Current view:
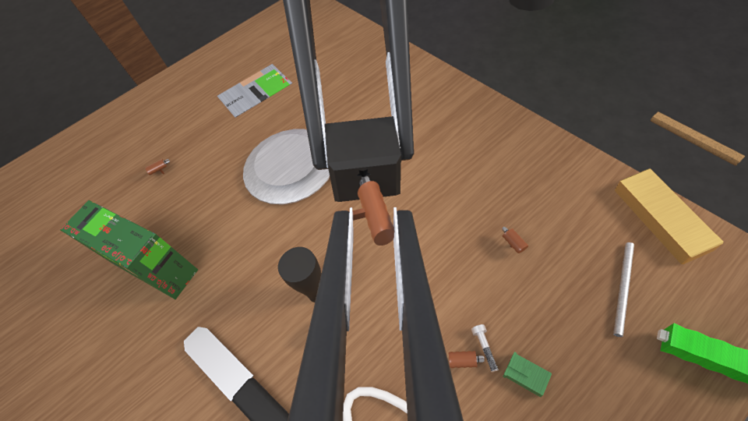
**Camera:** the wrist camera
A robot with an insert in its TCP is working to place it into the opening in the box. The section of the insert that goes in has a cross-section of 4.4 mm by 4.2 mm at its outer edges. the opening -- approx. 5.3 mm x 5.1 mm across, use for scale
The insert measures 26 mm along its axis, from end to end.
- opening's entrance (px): (363, 173)
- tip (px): (364, 178)
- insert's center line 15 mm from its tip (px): (375, 210)
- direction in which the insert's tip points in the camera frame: [-0.28, -0.81, 0.51]
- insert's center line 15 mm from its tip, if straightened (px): (368, 210)
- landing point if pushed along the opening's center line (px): (363, 173)

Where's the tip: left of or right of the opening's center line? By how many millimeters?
0.0 mm

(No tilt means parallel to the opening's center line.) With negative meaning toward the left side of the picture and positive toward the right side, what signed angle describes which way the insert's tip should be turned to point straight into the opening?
+10°

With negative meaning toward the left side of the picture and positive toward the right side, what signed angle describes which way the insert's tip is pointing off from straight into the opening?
-10°

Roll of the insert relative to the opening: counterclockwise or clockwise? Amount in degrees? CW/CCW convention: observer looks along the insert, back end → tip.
Hard to tell from this view: somewhere between 27° clockwise and 5° counterclockwise. I'd look again from closer, or from another side.

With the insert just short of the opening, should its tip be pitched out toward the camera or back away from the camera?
Back away from the camera

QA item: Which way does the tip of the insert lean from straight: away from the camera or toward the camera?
The tip leans 3° toward the camera.
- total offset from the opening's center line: 0.2 mm
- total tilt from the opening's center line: 10°
